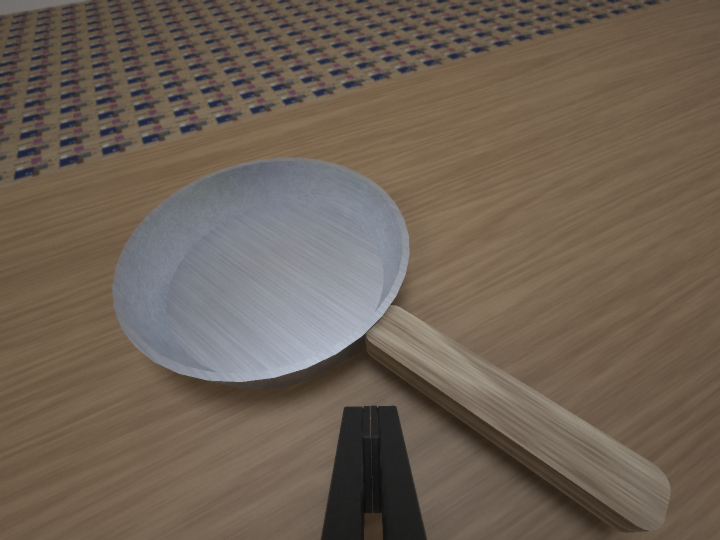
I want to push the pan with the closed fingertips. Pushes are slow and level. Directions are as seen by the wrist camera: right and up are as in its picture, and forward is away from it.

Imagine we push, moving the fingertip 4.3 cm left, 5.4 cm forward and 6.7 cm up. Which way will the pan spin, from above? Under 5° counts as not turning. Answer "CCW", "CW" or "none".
none
